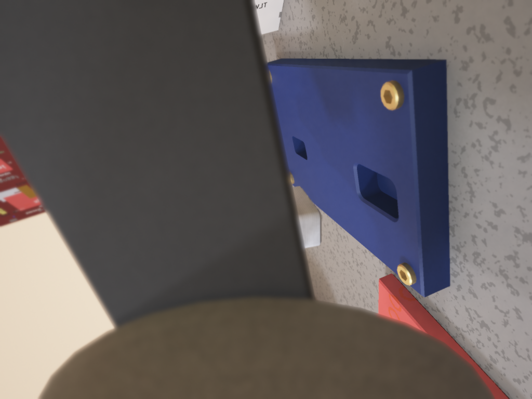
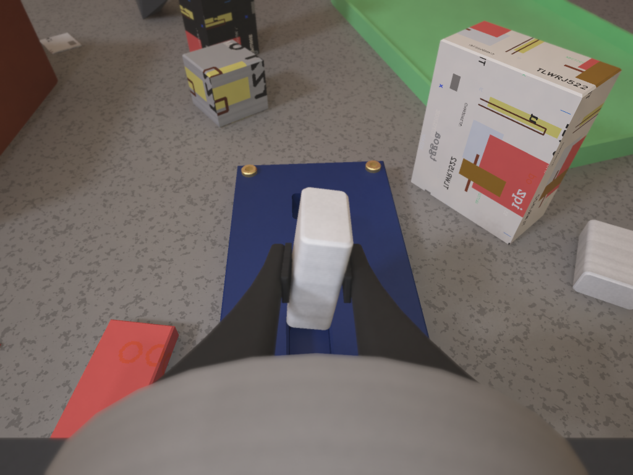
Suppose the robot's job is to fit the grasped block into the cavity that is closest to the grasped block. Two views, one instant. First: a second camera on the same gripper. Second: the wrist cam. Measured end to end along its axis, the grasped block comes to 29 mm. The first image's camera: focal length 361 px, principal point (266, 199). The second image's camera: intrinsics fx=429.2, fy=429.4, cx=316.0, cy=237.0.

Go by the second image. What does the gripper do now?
Swing the grasped block's back end 8.7 degrees left and 6.0 degrees closer to the camera, pivoting on its leading end. Roll it 3.1 degrees counterclockwise, as seen from its back end. Shift the grasped block 0.05 cm closer to the camera. Then guide it straight in.
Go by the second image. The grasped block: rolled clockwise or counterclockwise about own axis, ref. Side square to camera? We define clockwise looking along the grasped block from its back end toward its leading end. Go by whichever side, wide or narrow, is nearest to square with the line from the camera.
Counterclockwise
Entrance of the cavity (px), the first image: (374, 190)
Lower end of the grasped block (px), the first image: (310, 213)
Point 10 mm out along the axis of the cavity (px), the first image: (345, 201)
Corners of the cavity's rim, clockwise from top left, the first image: (353, 163), (394, 183), (397, 222), (358, 197)
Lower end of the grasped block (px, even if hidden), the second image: (308, 299)
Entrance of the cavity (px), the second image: (309, 341)
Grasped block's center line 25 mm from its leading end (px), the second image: (323, 226)
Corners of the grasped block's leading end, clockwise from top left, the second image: (291, 272), (325, 276), (327, 329), (288, 326)
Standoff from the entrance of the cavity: 2.10 cm
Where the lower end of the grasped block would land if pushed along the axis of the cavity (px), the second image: (309, 339)
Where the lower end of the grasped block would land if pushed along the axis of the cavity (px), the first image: (373, 190)
